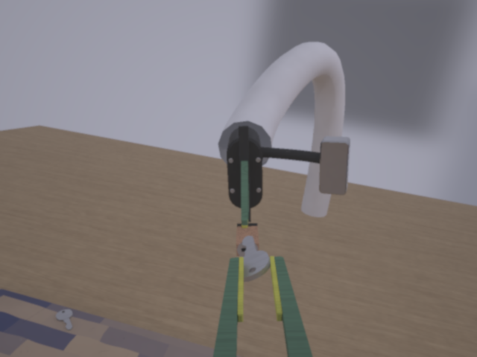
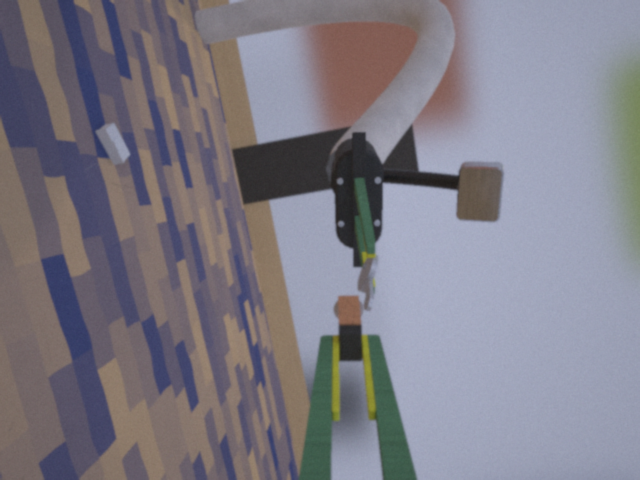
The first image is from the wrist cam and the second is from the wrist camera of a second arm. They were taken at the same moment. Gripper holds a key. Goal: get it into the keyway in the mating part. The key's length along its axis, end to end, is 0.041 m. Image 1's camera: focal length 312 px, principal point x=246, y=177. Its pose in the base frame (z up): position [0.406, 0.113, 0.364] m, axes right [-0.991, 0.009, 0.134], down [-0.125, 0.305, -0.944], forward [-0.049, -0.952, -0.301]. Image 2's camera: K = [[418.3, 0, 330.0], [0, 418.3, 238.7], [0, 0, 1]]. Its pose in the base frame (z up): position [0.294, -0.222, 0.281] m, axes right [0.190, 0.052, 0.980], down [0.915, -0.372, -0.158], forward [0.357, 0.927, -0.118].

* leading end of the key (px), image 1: x=247, y=237
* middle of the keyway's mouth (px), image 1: x=247, y=249
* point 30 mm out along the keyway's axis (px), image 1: x=248, y=280
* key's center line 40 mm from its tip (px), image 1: x=254, y=275
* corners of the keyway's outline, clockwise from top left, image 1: x=241, y=248, x=254, y=247, x=254, y=251, x=241, y=251
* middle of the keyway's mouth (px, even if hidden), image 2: x=348, y=309
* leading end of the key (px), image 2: x=369, y=308
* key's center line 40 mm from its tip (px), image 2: x=367, y=264
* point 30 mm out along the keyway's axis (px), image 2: x=347, y=278
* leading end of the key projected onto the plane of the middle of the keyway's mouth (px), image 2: x=369, y=309
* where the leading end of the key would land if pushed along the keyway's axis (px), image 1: x=247, y=237
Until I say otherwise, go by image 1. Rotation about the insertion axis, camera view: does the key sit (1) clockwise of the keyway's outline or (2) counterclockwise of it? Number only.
2
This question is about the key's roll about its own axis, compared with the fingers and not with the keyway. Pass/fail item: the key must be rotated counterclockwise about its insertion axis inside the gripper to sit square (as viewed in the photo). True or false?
False
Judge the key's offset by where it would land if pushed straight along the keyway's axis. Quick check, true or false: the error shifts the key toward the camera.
True
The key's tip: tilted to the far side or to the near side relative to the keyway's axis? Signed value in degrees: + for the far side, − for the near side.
+3
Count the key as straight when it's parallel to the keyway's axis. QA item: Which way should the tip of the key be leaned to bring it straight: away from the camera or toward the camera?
The tip should be leaned 3° toward the camera.
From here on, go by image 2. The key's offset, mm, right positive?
9 mm
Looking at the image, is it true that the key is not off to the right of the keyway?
No
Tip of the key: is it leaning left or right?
Left.
